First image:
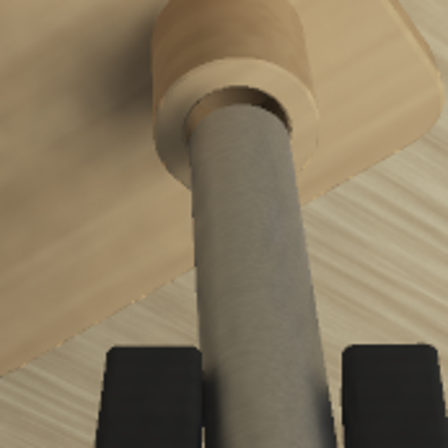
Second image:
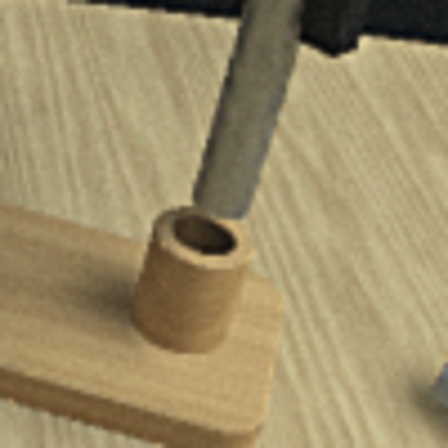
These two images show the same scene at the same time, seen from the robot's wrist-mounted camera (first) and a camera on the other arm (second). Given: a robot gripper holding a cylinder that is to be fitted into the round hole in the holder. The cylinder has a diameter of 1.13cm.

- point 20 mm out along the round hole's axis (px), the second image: (231, 145)
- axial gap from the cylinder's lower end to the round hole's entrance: 6.7 mm
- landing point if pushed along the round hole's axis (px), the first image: (236, 116)
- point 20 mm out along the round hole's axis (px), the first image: (247, 234)
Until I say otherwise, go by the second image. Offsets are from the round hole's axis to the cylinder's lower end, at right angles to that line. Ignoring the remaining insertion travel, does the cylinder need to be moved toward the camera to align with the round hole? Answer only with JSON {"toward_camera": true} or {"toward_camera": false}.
{"toward_camera": true}
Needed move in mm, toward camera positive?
1.9 mm
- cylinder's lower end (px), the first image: (239, 148)
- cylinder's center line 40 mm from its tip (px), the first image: (265, 392)
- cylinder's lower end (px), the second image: (220, 202)
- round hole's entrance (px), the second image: (204, 235)
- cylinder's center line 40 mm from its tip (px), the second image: (276, 13)
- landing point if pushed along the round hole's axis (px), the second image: (212, 231)
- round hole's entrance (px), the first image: (237, 132)
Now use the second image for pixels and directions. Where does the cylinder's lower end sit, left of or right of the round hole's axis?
right
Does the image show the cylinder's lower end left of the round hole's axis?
no
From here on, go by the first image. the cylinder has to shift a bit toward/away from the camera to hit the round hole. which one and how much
away, 2.2 mm
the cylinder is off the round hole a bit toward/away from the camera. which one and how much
toward, 2.2 mm
